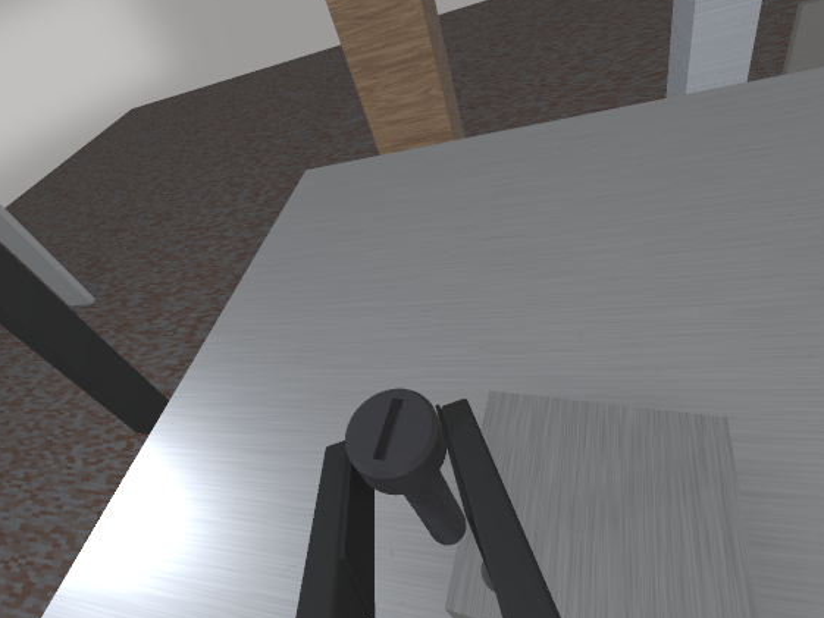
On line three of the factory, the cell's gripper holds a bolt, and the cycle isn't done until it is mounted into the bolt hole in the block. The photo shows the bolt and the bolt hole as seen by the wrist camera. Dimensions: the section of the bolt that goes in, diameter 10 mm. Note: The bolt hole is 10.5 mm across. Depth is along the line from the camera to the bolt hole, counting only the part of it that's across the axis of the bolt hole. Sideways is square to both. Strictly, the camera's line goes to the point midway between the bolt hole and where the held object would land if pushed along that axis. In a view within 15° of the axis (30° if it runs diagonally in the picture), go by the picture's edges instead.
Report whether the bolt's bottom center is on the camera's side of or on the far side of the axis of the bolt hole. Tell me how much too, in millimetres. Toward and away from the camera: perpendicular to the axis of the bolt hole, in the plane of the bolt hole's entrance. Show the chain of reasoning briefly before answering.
Bottom at (448, 525), bolt hole at (500, 571)
Gap along the axis ≈ 22.1 mm
Pushed straight in, it lands at (464, 554)
Its miss has a component of 32.2 px away from the camera
Scale that way ≈ 3.99 px/mm
Offset = 32.2 / 3.99 = 8.1 mm
Answer: far side, 8.1 mm

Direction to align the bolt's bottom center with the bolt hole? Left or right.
right

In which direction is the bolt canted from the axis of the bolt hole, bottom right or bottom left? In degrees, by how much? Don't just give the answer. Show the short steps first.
Bottom at (448, 525)
30 mm back along its center line: (416, 473)
If it were straight, that would be at (417, 472)
The difference has a component of 1.5 px left
At about 4.6 px/mm, that's 1.5 / 4.6 = 0.3 mm
Its back end leans asin(0.3 / 30) = 1° that way, so its bottom points right
Answer: right, 1°

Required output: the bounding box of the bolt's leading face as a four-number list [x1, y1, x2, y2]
[430, 506, 466, 545]

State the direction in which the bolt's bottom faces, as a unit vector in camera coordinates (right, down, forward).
[0.33, 0.71, 0.63]

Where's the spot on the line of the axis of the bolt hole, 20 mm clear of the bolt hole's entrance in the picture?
(488, 545)

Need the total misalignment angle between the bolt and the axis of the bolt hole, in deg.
1°
